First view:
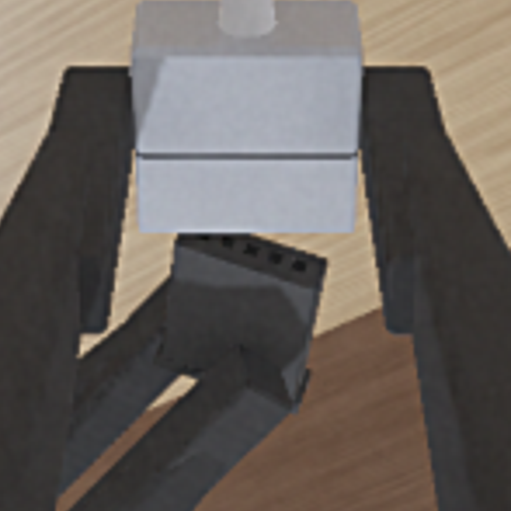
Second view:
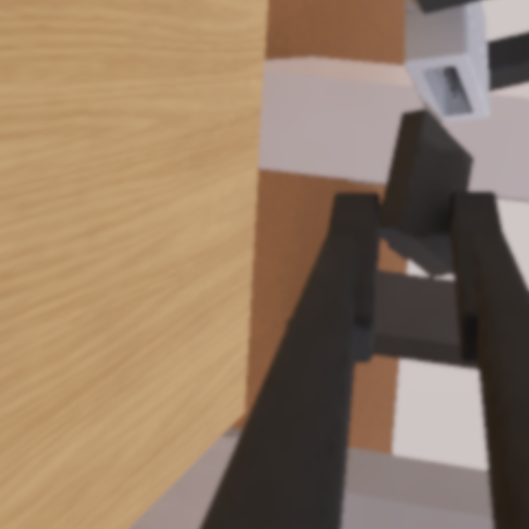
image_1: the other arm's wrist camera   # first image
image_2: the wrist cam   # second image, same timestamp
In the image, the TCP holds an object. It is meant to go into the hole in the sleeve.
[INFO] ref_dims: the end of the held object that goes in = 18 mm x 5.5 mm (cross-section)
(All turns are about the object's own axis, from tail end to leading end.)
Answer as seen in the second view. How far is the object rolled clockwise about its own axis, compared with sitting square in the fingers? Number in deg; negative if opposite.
-31

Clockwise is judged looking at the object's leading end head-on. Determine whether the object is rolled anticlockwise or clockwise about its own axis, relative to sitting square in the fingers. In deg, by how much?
Clockwise, 31 deg

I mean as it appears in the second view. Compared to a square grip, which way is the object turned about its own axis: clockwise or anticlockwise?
Anticlockwise

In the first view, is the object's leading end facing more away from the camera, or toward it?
Toward

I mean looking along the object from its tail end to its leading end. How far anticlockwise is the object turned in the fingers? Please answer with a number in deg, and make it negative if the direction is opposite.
+31
